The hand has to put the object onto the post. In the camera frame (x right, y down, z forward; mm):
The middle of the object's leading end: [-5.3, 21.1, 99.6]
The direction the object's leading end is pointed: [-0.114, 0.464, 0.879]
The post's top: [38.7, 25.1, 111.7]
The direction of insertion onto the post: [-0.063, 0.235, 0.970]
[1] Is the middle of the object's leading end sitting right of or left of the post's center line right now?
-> left
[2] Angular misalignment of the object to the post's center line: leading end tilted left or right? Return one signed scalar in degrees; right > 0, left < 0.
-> -3
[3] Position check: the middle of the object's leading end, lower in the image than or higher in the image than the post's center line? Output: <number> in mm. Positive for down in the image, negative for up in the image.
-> -1.1
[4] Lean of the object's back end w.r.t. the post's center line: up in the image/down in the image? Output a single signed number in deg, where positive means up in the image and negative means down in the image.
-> 14
